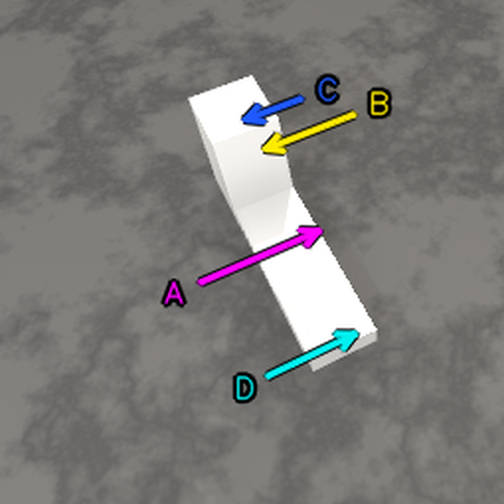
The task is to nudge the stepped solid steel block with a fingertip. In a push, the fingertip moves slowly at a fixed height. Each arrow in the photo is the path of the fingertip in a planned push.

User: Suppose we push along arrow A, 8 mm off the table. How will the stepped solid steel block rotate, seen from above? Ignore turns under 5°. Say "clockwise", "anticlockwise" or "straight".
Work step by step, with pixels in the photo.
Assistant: The push goes from (200, 282) to (318, 231).
In the photo, it goes mostly right.
The center of mass is at (262, 189). Projected to the push's height, it's at (267, 207).
The push's line passes below the center of mass.
Pushing right, below the center of mass, turns it counterclockwise.
Answer: anticlockwise
